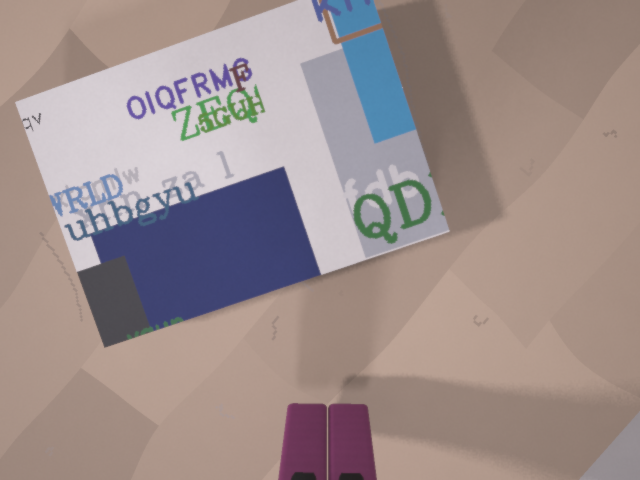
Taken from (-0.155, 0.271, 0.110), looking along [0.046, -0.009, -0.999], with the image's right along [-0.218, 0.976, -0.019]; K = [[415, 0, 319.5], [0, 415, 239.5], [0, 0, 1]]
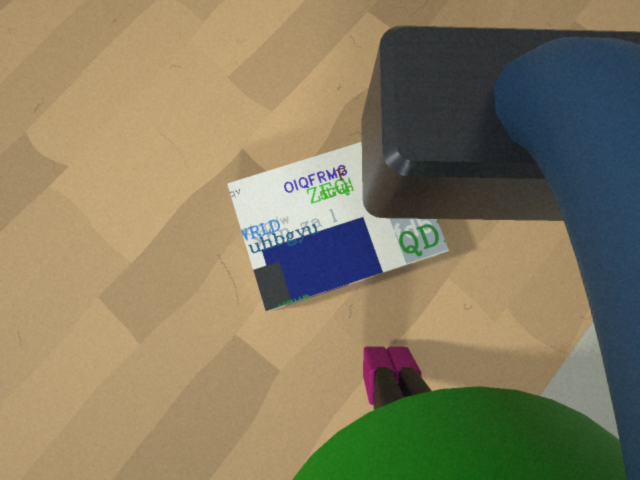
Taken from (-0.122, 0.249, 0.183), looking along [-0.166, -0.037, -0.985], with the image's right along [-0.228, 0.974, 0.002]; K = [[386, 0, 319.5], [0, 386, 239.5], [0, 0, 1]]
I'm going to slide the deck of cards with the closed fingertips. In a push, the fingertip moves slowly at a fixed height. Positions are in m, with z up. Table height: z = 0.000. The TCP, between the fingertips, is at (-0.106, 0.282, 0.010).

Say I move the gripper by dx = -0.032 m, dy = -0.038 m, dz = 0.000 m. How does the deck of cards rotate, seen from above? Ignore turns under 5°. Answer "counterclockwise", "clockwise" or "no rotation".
clockwise

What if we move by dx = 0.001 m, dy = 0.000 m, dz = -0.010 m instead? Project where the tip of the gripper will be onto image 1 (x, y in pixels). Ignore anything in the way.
(327, 410)

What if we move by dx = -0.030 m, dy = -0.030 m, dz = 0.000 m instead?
(233, 281)

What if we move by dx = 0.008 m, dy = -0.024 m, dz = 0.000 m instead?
(226, 435)

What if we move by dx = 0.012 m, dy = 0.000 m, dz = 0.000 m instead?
(317, 471)
